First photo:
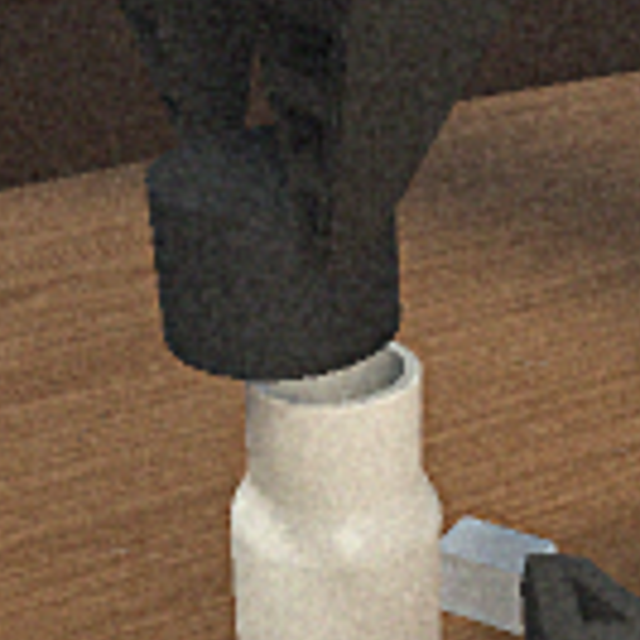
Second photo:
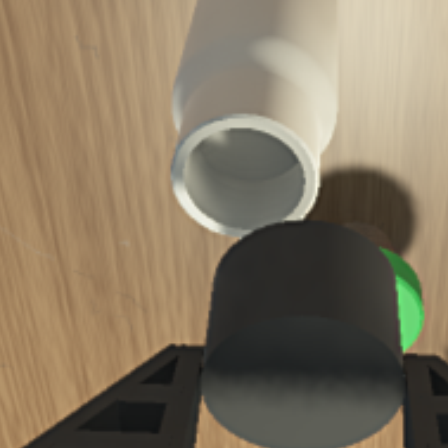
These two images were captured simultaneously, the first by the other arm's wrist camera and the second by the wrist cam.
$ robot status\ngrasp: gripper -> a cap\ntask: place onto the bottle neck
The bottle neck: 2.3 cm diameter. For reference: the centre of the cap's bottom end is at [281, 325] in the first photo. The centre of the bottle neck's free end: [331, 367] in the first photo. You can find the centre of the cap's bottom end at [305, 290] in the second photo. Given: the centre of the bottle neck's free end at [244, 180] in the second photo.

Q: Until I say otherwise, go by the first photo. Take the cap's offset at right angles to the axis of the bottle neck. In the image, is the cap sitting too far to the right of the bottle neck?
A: No
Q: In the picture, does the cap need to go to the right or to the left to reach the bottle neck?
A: It needs to go to the right.
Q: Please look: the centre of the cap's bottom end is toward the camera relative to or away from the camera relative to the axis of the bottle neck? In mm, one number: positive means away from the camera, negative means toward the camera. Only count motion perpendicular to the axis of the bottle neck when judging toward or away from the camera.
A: -14
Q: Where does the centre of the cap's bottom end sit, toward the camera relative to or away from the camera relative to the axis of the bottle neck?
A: Toward
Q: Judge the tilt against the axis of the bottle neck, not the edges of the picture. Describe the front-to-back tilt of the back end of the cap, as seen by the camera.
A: Leaning toward the camera
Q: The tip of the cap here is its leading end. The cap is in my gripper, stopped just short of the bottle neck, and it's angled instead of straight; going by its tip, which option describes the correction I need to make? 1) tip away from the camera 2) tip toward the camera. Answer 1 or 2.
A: 2
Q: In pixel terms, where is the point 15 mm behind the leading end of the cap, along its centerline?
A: [272, 207]
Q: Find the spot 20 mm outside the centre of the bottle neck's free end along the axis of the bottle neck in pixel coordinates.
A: [327, 221]
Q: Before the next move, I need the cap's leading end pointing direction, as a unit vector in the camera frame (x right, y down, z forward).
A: [0.07, 0.86, 0.50]
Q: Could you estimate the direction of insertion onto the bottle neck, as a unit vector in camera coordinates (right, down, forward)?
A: [0.04, 0.88, 0.47]
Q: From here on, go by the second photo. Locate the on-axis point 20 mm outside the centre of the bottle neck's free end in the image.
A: [233, 261]
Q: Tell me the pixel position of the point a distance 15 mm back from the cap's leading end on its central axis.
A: [303, 362]
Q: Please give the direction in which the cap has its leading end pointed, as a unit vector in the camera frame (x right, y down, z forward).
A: [0.00, -0.67, 0.74]
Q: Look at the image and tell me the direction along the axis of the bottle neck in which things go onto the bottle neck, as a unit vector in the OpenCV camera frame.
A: [0.01, -0.64, 0.77]
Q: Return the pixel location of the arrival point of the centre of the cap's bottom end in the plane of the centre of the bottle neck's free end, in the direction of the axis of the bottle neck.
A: [307, 240]
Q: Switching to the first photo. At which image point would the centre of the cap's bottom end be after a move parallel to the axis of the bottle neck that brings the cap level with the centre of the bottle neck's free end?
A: [285, 419]
